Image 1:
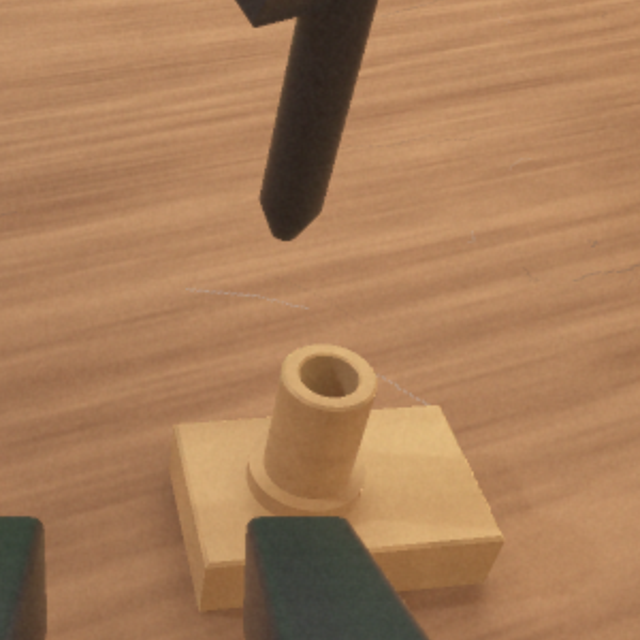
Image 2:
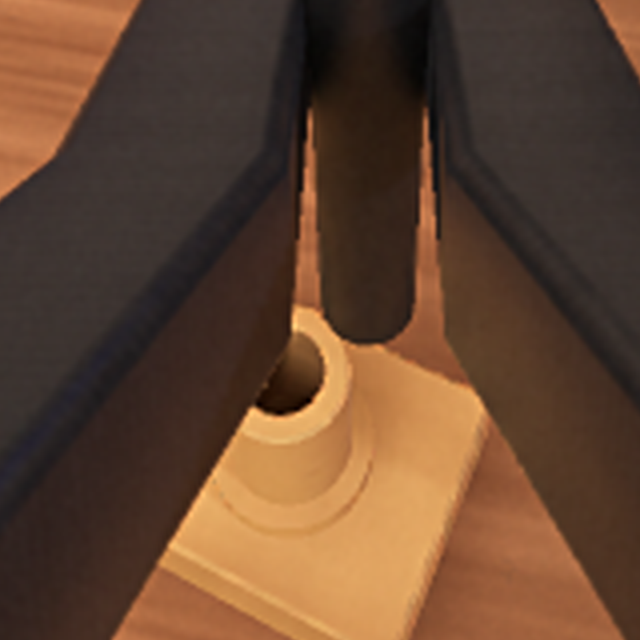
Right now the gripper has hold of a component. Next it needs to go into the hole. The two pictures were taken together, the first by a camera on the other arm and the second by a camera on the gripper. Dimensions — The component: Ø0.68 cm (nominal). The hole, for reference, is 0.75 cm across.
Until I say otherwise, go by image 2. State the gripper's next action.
Swing the component's back end 4° closer to the camera, pivoting on its tip. Shift the component 7 mm left and 6 mm farther from the camera. Then push it straight in.
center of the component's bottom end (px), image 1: (283, 232)
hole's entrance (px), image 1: (329, 374)
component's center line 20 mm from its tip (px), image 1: (323, 65)
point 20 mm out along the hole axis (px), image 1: (362, 244)
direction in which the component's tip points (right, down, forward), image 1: [-0.08, 0.65, 0.75]
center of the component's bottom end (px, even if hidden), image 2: (367, 326)
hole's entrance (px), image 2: (282, 369)
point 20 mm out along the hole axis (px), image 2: (270, 269)
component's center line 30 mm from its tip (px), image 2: (367, 85)
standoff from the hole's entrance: 21 mm
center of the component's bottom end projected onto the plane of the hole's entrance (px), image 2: (367, 428)
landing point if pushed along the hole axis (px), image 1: (258, 372)
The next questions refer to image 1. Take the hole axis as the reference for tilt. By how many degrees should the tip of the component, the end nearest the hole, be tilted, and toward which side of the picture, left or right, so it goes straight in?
3° to the right
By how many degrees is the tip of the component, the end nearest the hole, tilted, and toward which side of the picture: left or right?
3° to the left
